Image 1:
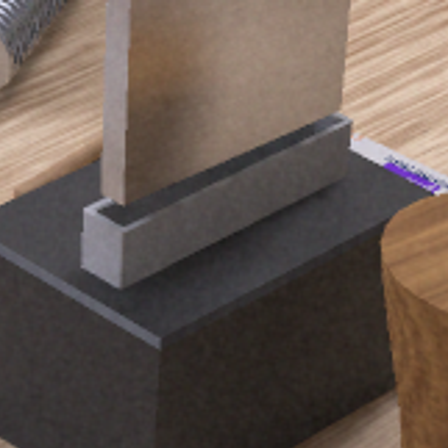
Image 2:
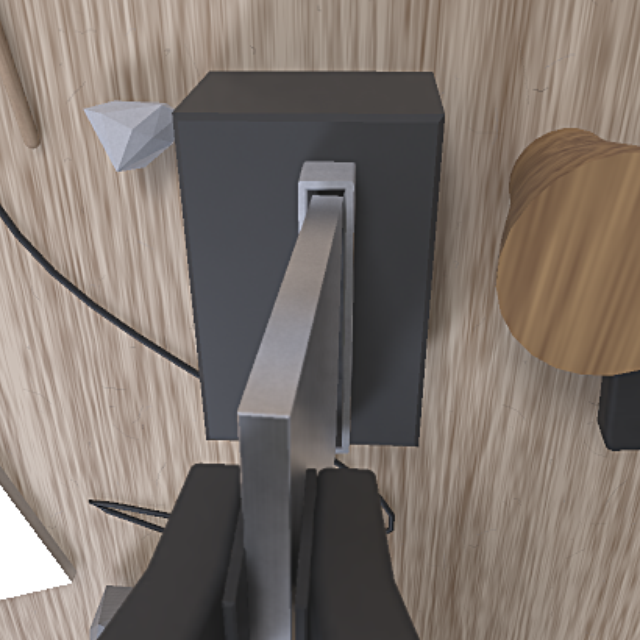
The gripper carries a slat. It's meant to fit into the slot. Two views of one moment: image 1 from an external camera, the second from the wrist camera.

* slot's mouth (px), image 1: (222, 163)
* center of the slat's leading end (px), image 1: (224, 151)
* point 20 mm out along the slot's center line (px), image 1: (230, 72)
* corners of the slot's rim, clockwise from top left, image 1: (95, 209), (314, 105), (341, 120), (123, 225)
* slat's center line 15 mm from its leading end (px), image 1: (229, 81)
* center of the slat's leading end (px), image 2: (325, 335)
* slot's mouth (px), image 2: (326, 331)
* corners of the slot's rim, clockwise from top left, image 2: (307, 190), (344, 190), (341, 447), (310, 446)
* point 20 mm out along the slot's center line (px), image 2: (320, 379)
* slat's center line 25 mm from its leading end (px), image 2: (312, 396)
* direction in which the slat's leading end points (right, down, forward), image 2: [0.11, -0.53, 0.84]
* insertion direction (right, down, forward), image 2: [0.07, -0.55, 0.83]
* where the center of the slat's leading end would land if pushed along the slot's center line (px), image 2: (325, 330)
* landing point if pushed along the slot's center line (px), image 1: (224, 162)
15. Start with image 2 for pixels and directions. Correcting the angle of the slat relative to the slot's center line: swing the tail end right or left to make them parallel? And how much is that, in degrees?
right, 2.3°
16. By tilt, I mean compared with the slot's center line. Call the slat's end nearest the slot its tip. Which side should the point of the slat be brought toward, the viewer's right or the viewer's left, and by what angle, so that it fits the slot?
The viewer's left, 2.3°
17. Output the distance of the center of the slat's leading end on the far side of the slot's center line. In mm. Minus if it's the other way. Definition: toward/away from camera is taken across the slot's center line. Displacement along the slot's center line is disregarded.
-0.4
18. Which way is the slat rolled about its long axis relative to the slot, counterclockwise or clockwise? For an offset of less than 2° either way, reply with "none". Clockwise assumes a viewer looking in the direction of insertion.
none
